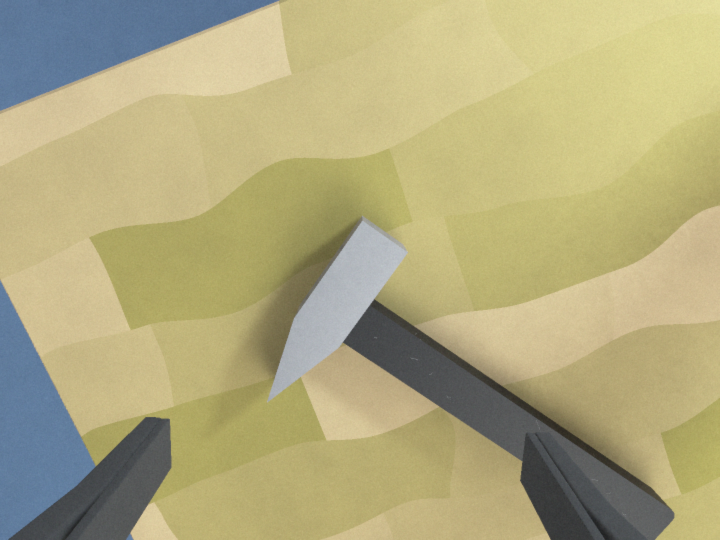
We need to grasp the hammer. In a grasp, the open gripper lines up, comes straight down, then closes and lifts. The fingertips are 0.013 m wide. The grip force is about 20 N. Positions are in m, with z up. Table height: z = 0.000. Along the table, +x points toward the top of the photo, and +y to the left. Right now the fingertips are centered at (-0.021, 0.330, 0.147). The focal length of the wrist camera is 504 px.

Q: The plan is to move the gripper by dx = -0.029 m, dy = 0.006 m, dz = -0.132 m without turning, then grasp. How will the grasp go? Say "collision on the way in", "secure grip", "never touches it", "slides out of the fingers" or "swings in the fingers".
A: collision on the way in

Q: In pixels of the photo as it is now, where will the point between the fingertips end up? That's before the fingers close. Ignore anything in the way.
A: (342, 361)

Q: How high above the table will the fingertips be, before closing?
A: 0.015 m

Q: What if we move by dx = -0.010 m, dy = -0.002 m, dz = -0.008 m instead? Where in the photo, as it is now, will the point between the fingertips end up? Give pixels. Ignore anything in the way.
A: (355, 466)

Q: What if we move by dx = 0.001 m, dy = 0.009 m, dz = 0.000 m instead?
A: (310, 447)
